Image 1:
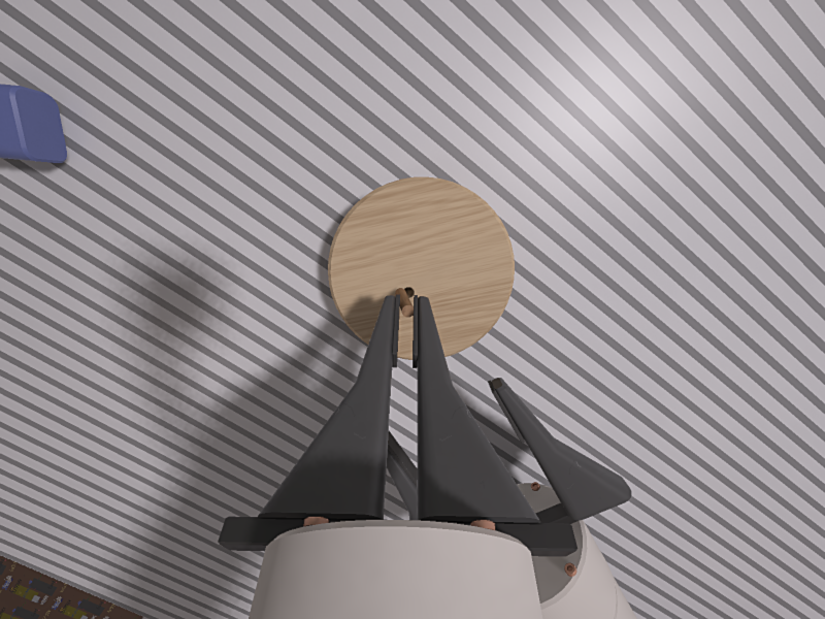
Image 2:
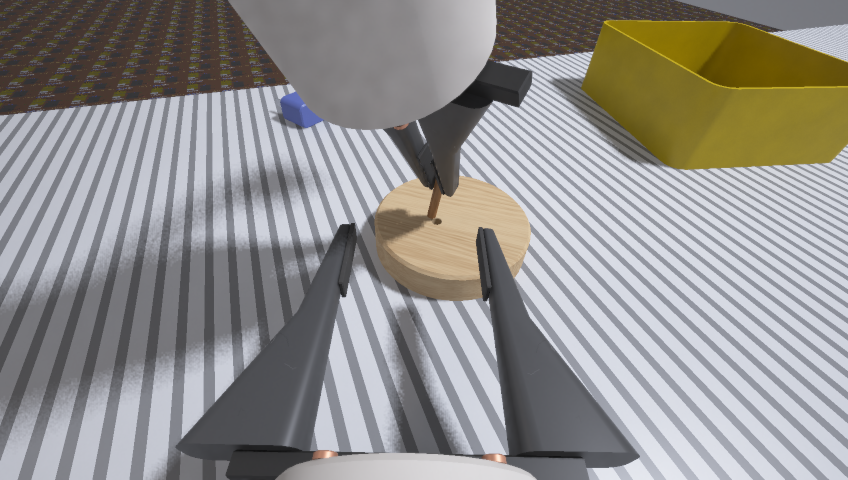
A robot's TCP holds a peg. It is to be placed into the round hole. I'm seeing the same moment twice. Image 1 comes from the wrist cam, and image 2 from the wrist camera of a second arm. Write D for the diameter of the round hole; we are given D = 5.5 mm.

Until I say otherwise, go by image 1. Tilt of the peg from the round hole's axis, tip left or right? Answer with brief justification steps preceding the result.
Tip at (400, 293)
30 mm back along its center line: (408, 311)
If it were straight, that would be at (398, 313)
The difference has a component of 9.5 px right
At about 2.53 px/mm, that's 9.5 / 2.53 = 3.8 mm
Its tail end leans asin(3.8 / 30) = 7° that way, so its tip points left
Answer: Left
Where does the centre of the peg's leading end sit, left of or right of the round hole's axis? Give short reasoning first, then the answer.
Tip at (400, 293), round hole at (408, 292)
Gap along the axis ≈ 2.0 mm
Pushed straight in, it lands at (400, 291)
Its miss has a component of 7.8 px left
Scale that way ≈ 2.08 px/mm
Offset = 7.8 / 2.08 = 3.8 mm
Answer: Left
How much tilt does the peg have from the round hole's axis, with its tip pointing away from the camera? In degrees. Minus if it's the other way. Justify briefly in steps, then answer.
Tip at (400, 293)
30 mm back along its center line: (408, 311)
If it were straight, that would be at (398, 313)
The difference has a component of 2.4 px closer to the camera
At about 2.4 px/mm, that's 2.4 / 2.4 = 1.0 mm
Its tail end leans asin(1.0 / 30) = 2° that way, so its tip points farther from the camera
Answer: +2
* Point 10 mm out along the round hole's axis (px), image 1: (408, 298)
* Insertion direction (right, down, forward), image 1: [-0.01, -0.31, 0.95]
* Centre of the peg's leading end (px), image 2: (431, 215)
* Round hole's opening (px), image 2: (436, 221)
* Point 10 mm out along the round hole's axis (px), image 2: (437, 207)
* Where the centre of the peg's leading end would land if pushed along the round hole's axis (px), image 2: (431, 218)
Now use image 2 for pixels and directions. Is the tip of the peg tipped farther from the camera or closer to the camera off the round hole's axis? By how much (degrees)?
2 degrees farther
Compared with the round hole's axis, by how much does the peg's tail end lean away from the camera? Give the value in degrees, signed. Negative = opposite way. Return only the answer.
-2
